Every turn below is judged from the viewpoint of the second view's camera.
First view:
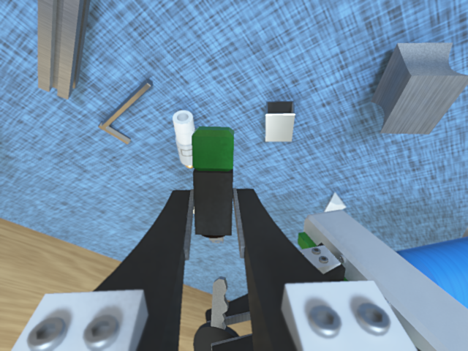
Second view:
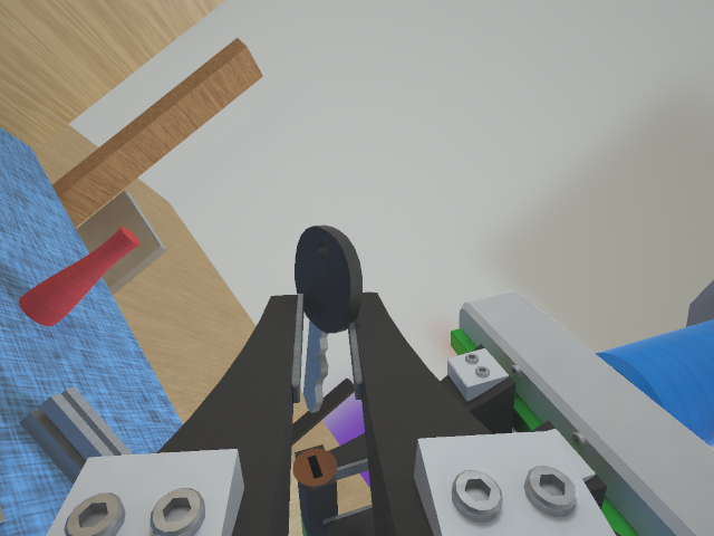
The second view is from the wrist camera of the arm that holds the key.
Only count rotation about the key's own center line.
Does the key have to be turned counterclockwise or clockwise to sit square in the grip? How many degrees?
Clockwise, 31 degrees
